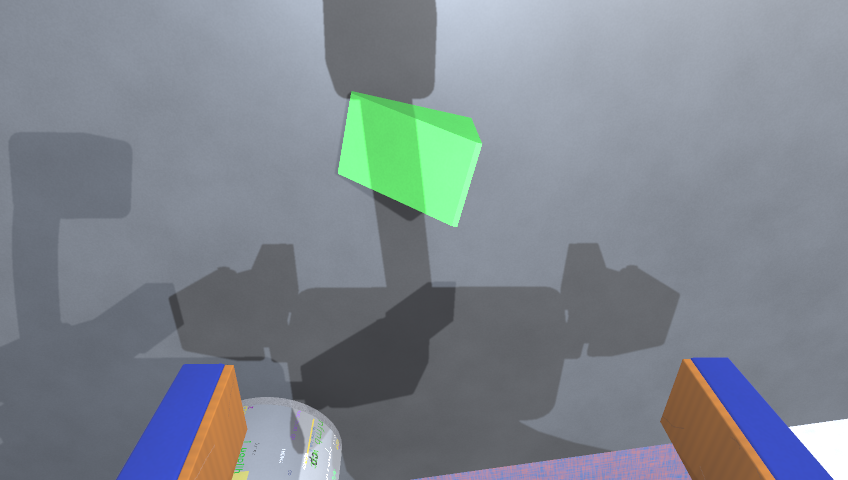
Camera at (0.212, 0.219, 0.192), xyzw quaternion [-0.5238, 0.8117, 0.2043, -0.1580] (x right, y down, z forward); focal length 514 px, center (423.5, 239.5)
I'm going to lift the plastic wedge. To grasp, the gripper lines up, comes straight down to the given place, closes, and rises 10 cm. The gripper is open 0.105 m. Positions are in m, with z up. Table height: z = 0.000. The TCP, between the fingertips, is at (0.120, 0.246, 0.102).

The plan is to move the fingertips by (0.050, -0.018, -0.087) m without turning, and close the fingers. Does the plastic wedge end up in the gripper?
No

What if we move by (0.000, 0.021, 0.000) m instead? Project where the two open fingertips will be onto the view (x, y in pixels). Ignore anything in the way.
(168, 424) and (588, 416)

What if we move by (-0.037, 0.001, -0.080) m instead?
(341, 307) and (594, 305)

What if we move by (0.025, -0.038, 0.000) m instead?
(329, 260) and (823, 259)

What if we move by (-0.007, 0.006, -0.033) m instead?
(266, 336) and (606, 333)

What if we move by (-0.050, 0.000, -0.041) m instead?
(352, 400) and (643, 396)

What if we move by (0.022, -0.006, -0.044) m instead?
(256, 226) and (610, 226)

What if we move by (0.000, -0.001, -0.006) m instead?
(251, 377) and (663, 371)
